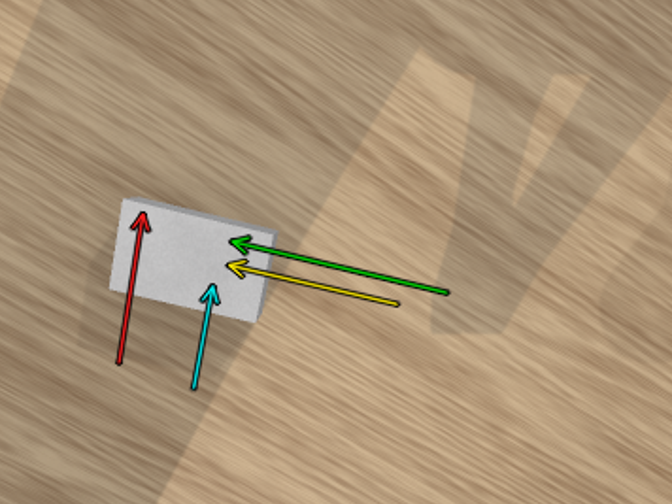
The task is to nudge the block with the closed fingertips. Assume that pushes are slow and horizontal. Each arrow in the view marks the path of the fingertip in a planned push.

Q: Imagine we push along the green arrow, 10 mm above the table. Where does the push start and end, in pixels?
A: From [446, 292] to [232, 241]

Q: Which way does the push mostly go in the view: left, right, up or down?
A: left

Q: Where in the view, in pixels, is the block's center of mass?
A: [196, 259]

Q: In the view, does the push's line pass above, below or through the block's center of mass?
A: Above it

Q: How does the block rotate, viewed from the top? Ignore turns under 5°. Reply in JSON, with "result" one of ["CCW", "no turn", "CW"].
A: {"result": "CCW"}
